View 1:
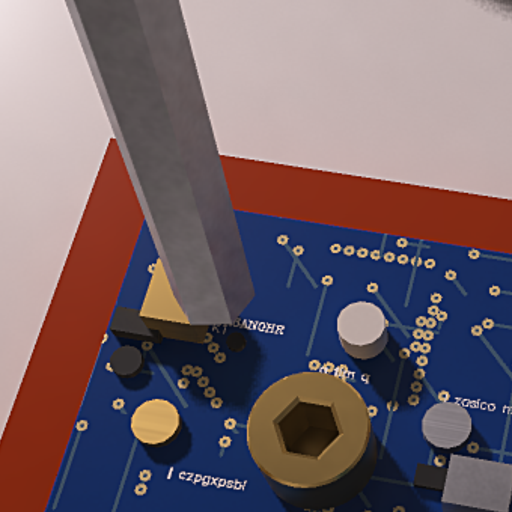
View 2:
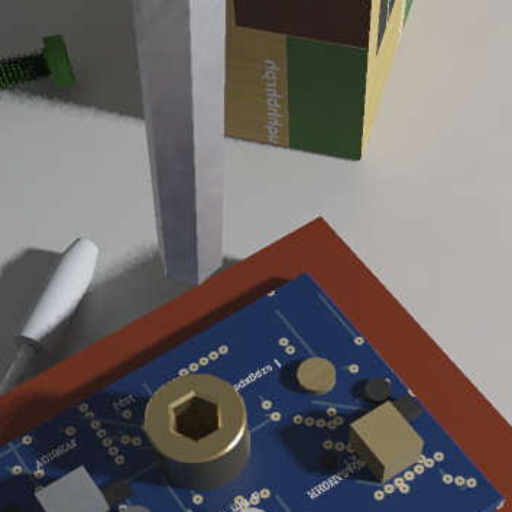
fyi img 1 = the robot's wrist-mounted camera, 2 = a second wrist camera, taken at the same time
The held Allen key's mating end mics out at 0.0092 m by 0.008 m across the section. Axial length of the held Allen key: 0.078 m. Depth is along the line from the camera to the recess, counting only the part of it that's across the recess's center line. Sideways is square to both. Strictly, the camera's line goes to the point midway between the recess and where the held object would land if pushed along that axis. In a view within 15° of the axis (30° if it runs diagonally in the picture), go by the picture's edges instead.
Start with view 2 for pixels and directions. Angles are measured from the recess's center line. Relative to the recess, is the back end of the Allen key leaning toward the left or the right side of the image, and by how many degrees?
Toward the right side, 4 degrees

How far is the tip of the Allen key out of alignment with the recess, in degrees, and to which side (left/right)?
4 degrees, left

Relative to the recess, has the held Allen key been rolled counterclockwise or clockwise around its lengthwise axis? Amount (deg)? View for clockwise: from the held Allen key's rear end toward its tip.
counterclockwise, 12 degrees

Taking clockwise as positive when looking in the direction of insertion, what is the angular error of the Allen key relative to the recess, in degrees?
-12°

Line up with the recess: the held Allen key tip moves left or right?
left

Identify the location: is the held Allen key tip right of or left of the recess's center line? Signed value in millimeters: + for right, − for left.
4

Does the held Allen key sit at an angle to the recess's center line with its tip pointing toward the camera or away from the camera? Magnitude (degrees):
away, 9 degrees

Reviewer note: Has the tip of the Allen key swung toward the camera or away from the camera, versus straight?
The tip has swung 9° away from the camera.

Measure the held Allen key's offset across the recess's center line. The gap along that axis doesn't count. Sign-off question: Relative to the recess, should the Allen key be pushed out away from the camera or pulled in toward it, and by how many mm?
In toward the camera, 2 mm
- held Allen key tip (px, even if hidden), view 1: (215, 298)
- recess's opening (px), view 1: (308, 427)
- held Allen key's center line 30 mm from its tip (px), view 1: (150, 91)
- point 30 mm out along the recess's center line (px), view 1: (271, 339)
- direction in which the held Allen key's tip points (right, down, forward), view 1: [-0.01, 0.50, 0.87]
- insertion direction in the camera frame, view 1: [0.02, 0.35, 0.94]
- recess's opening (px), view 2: (195, 416)
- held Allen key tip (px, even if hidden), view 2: (190, 259)
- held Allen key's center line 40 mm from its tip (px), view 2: (179, 36)
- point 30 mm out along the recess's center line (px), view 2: (171, 315)
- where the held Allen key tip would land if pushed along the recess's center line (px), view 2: (216, 402)
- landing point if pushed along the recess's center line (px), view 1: (276, 423)
